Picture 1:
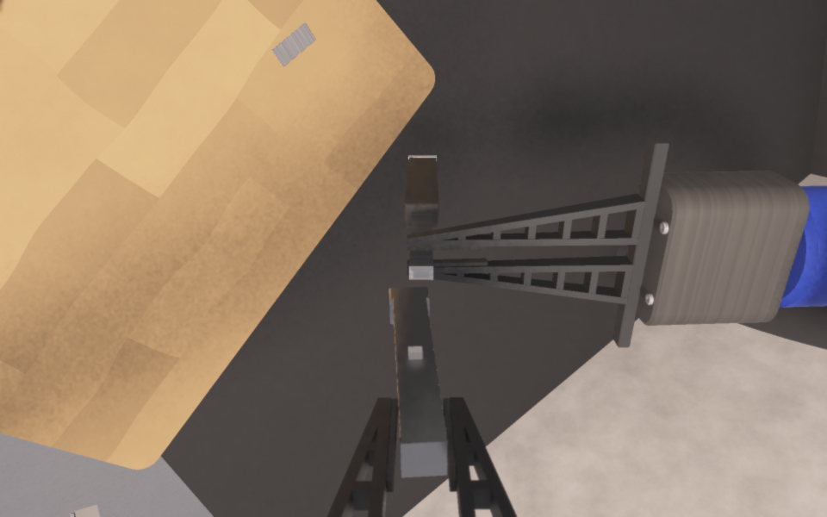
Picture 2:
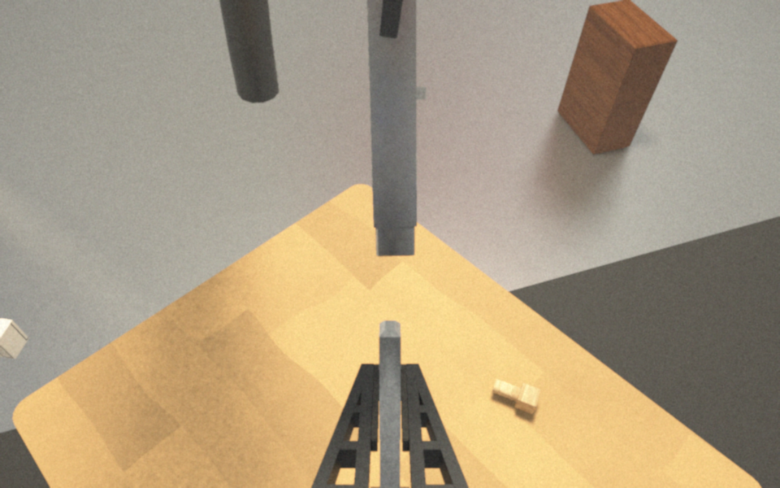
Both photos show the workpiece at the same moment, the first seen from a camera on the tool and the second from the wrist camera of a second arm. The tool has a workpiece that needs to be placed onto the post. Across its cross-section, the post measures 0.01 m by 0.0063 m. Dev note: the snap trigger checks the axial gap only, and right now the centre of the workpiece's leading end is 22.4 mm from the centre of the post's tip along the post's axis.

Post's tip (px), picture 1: [421, 274]
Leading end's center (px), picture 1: [408, 299]
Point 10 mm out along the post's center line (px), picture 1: [421, 286]
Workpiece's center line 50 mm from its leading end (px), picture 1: [416, 385]
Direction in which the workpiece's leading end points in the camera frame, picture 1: [-0.06, -0.46, 0.88]
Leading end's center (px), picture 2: [394, 247]
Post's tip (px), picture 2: [389, 325]
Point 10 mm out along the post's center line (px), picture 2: [389, 293]
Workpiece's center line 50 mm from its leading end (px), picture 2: [392, 67]
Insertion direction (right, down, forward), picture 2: [0.00, 0.96, 0.27]
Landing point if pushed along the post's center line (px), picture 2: [394, 318]
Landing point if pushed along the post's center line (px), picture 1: [409, 271]

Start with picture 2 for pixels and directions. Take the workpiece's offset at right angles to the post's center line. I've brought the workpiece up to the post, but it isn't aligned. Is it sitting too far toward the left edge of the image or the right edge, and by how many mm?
The right edge, 1.4 mm

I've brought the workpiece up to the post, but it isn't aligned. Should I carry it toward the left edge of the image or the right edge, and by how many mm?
The left edge, 1.4 mm

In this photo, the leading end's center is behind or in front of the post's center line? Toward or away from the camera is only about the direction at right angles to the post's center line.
Behind

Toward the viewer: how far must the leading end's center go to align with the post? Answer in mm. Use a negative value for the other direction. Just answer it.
4.7

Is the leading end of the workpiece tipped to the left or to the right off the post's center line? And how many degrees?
Right, 1 degree

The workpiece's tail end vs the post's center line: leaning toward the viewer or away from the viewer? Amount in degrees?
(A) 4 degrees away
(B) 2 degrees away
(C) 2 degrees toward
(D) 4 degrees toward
D

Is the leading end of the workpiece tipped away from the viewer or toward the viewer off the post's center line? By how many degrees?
Away, 4 degrees

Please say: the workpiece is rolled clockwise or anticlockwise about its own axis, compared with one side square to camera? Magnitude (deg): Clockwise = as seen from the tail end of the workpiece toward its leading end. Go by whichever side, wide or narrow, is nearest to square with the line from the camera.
Anticlockwise, 1 degree

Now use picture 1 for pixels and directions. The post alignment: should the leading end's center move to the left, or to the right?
Right

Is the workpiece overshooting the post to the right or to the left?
left
